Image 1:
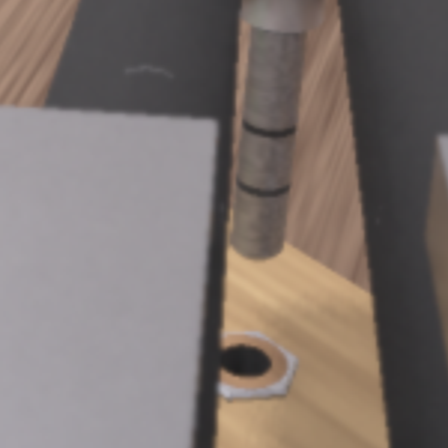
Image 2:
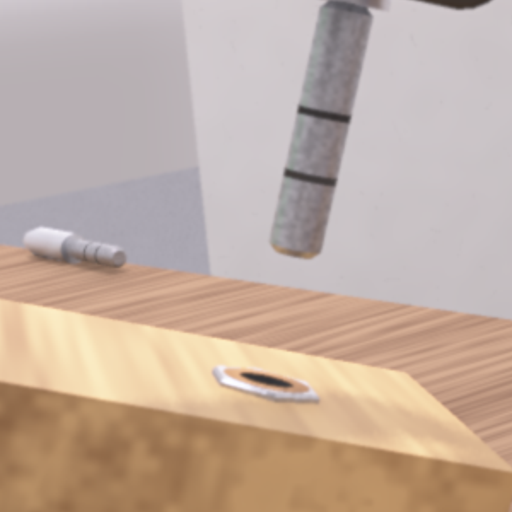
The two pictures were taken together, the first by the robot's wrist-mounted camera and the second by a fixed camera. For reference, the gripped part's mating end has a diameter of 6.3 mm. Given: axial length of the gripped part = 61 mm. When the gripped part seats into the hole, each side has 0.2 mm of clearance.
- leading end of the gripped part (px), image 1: [256, 250]
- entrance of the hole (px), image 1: [244, 361]
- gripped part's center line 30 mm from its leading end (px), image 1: [280, 15]
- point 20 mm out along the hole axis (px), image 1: [259, 217]
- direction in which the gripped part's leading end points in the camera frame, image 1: [-0.07, 0.94, 0.33]
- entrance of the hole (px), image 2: [266, 380]
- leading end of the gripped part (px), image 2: [293, 254]
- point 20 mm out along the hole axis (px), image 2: [301, 218]
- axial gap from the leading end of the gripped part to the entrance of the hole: 15.5 mm
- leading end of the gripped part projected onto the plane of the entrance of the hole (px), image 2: [265, 380]
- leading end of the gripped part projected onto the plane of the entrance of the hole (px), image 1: [244, 361]
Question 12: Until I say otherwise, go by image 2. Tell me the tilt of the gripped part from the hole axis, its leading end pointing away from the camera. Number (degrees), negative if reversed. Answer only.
0
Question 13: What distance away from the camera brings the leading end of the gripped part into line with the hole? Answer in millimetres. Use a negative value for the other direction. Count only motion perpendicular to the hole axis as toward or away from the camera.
0.1
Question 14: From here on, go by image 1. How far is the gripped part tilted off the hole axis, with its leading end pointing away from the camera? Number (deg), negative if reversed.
0
